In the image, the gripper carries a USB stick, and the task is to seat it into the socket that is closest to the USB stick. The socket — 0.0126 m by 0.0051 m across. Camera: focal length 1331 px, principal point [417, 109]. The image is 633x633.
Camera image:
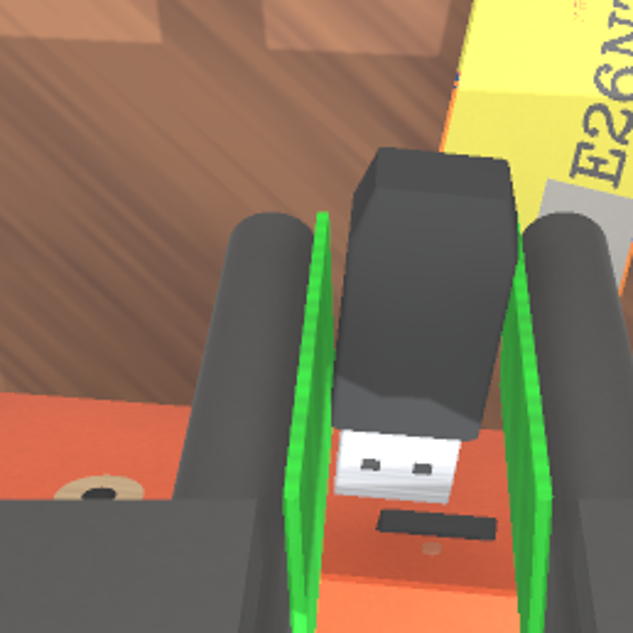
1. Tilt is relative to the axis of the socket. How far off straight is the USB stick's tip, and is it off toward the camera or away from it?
27°, away from the camera
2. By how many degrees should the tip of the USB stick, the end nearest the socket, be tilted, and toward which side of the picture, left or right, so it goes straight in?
5° to the right
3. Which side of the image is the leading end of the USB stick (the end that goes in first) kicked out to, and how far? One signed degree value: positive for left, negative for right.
5°
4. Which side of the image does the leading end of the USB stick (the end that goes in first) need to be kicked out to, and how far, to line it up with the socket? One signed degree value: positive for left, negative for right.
-5°
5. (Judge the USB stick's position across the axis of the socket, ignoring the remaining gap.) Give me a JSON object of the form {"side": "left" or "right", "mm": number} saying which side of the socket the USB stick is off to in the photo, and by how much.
{"side": "left", "mm": 4.9}
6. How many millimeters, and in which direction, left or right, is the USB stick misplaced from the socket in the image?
4.9 mm, left
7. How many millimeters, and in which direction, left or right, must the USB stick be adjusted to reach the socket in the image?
4.9 mm, right
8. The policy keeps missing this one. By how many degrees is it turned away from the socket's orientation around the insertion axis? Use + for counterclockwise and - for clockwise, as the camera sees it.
7°
